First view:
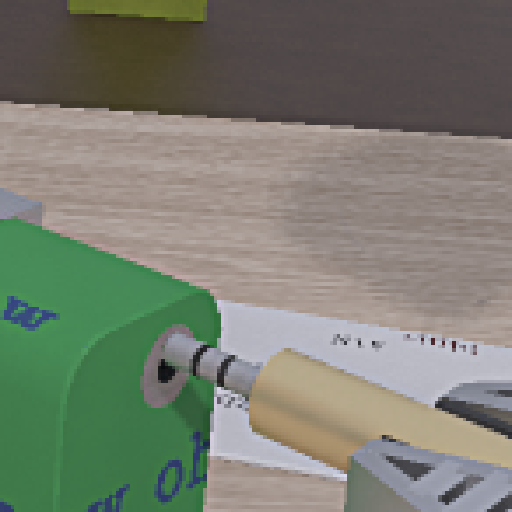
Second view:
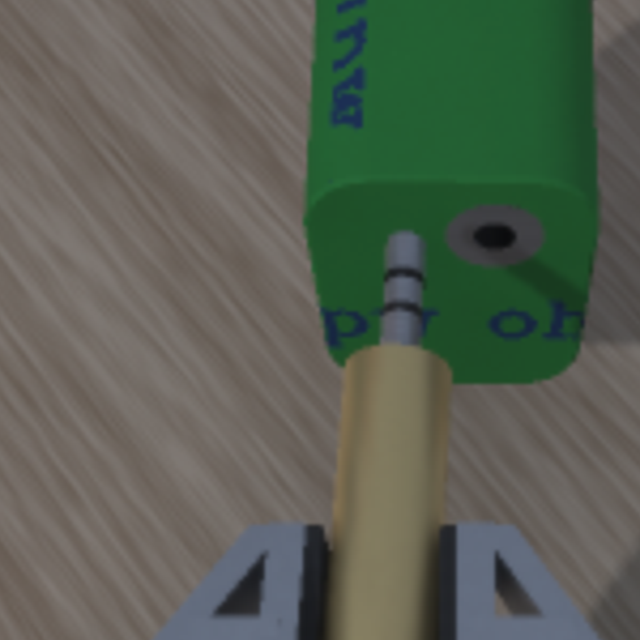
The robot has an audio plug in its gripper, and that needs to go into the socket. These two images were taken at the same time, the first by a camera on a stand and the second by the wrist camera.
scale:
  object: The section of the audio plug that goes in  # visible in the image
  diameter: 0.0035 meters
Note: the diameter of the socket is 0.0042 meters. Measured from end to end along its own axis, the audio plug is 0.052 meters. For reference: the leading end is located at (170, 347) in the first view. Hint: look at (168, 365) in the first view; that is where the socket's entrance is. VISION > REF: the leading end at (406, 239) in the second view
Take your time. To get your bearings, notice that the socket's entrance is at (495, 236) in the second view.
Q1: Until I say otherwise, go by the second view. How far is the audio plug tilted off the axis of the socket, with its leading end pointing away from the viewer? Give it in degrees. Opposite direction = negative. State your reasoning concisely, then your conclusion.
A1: If it were straight, the audio plug would be seen about 53° from end-on
It's seen about 53° from end-on
Its tail end leans 53 - 53 = 0°
Answer: 0

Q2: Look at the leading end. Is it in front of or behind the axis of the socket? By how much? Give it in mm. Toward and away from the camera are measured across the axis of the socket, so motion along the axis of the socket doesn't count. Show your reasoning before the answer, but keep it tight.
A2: The second view: leading end at (406, 239), socket at (495, 236)
The first view: leading end at (170, 347), socket at (168, 365)
Let g be the gap along the axis, d the offset away from the second view's camera, and s the offset to the right in the second view
s ≈ -8.3 mm
In the second view it looks 0.2 mm out along the axis: 0.8 g + 0.6 d + 0.02 s = 0.2
In the first view it looks -1.9 mm across the axis (down is positive): 0.87 d - 0.5 s = -1.9
Solving: g = 5.7 mm, d = -7.0 mm
Answer: in front, 7.0 mm

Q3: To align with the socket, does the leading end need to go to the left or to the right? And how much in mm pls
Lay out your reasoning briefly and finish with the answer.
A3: Leading end at (406, 239), socket at (495, 236)
Gap along the axis ≈ 5.7 mm
Pushed straight in, it lands at (408, 187)
Its miss has a component of 87.2 px to the left
Scale that way ≈ 10.49 px/mm
Offset = 87.2 / 10.49 = 8.3 mm
Answer: right, 8.3 mm
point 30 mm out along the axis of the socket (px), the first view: (398, 459)
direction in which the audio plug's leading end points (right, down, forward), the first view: [-0.76, -0.25, 0.60]
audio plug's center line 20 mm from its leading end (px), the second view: (394, 434)
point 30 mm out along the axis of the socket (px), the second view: (496, 515)
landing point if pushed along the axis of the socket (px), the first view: (127, 330)
